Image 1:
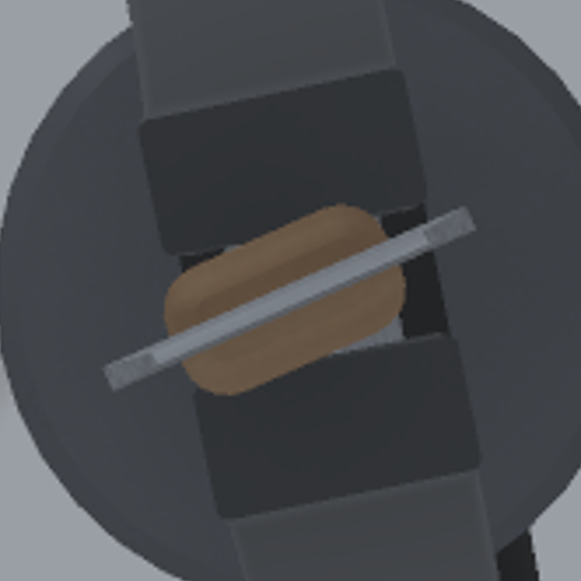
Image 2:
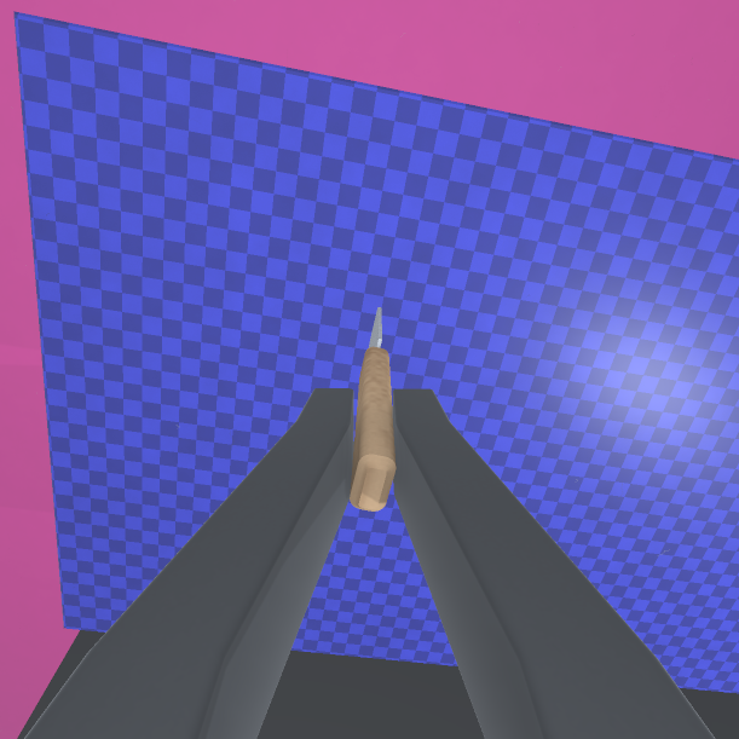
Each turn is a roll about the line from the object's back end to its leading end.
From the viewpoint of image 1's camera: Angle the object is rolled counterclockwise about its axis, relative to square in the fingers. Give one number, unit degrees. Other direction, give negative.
12

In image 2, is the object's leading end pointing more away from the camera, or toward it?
away

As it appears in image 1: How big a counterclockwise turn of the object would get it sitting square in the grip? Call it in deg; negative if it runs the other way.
-12
